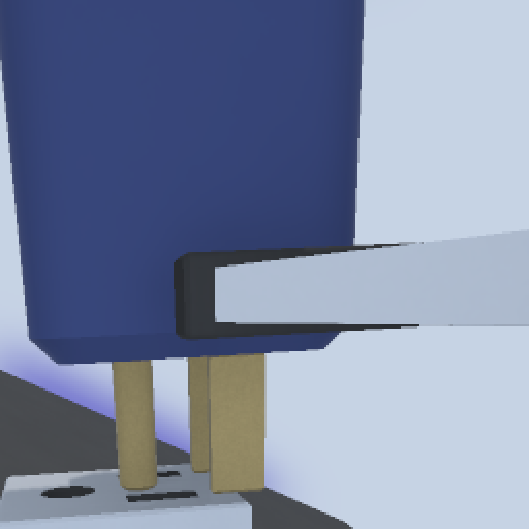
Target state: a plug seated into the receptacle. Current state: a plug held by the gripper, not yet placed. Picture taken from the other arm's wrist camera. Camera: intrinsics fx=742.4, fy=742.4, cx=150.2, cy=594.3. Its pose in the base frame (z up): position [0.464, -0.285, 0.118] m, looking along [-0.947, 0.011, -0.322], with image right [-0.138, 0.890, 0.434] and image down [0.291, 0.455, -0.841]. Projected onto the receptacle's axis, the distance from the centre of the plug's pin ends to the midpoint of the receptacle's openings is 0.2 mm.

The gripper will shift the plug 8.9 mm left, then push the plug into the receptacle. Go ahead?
Yes. It's already straight, so go ahead.
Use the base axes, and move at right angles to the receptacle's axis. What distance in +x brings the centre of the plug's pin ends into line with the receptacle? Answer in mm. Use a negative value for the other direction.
1.1
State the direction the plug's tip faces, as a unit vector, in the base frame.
[-0.06, 0.47, -0.88]
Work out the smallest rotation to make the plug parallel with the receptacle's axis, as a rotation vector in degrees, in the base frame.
[0, 0, 0]
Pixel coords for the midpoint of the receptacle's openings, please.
[114, 488]
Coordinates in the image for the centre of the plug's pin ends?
[185, 483]
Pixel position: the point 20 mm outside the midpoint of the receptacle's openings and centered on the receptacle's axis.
[103, 319]
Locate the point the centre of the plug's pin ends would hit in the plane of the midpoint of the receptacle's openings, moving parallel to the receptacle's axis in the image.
[185, 485]
